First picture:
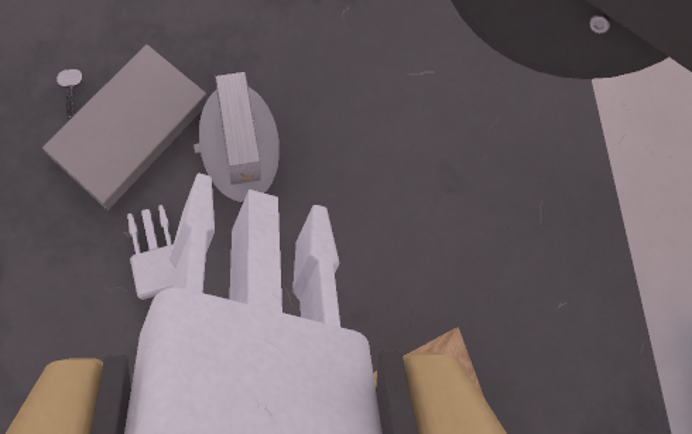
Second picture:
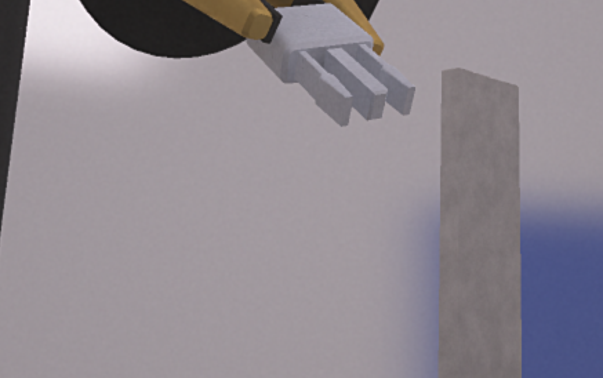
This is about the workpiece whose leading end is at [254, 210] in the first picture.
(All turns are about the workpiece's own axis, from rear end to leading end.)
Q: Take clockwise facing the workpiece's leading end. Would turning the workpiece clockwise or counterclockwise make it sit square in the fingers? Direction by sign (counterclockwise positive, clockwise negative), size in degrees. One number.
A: -19
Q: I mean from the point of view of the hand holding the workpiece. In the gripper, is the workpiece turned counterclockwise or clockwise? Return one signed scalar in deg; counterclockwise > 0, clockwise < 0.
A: -19
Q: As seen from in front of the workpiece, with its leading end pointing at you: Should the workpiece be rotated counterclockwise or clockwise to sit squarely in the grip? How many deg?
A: Clockwise, 19°
